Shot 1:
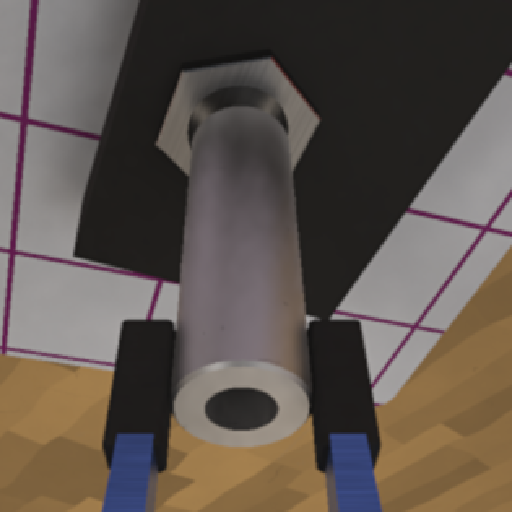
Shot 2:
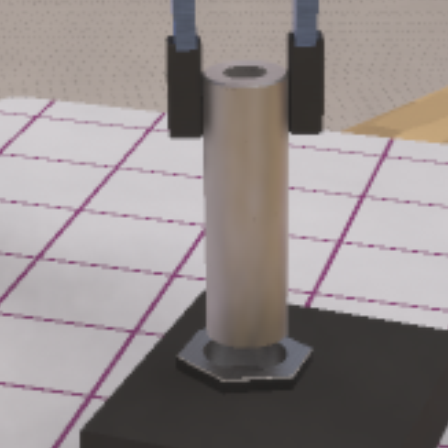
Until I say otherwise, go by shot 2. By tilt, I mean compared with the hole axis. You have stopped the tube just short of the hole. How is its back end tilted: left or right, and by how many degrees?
Left, 3.0°
